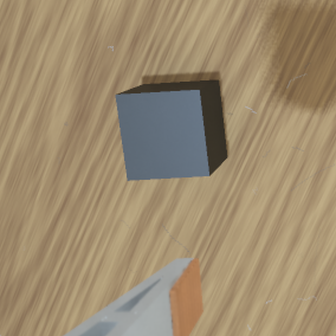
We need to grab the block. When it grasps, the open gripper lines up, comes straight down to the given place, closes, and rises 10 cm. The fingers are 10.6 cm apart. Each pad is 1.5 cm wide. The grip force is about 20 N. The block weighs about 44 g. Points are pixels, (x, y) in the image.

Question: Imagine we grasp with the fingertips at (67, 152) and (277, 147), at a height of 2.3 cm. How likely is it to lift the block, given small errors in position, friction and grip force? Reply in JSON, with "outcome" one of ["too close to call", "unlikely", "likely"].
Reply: {"outcome": "likely"}
